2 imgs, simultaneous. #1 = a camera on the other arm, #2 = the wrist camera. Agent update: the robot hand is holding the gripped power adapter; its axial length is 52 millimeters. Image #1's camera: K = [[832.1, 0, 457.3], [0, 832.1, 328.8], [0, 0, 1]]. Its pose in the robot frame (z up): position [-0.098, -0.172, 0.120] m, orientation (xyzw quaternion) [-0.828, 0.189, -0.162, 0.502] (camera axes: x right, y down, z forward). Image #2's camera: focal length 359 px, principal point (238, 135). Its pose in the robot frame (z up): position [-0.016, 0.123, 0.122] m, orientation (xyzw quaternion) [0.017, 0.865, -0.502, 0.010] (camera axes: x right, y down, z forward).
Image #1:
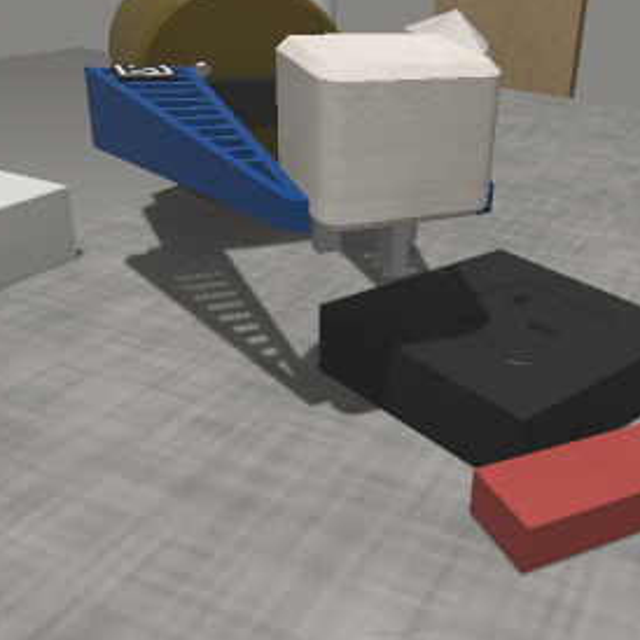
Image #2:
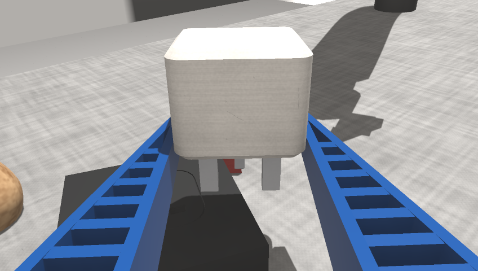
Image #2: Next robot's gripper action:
Tilt the gripped power adapter's tail end 3° to the near side, pivoting on its leading end. Roll it 17° counterclockwise, as seen from its tail end. Shift the gripped power adapter 38 mm left and 16 mm to the far side. Then slide it straight in.
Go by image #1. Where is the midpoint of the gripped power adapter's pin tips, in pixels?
(379, 259)
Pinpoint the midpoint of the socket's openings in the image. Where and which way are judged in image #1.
(521, 319)
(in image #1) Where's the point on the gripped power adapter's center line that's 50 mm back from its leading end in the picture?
(387, 59)
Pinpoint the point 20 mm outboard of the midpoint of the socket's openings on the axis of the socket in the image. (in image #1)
(530, 253)
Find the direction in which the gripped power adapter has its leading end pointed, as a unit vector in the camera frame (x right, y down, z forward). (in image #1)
[-0.08, 0.87, 0.49]
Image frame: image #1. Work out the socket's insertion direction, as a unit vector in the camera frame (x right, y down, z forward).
[-0.08, 0.89, 0.44]
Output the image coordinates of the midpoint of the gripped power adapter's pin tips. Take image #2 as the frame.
(239, 174)
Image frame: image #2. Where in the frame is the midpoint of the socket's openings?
(149, 201)
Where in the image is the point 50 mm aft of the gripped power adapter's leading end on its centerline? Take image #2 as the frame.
(238, 44)
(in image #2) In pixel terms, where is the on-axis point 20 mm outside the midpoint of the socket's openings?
(141, 163)
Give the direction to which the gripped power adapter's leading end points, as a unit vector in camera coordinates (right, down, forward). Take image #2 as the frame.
[0.01, 0.89, 0.45]
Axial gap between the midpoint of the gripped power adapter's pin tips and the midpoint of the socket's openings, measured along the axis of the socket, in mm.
19 mm
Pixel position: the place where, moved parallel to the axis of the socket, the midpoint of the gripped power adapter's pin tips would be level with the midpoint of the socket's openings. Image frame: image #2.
(241, 212)
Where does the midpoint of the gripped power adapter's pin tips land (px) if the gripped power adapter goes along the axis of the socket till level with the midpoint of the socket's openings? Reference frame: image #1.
(376, 327)
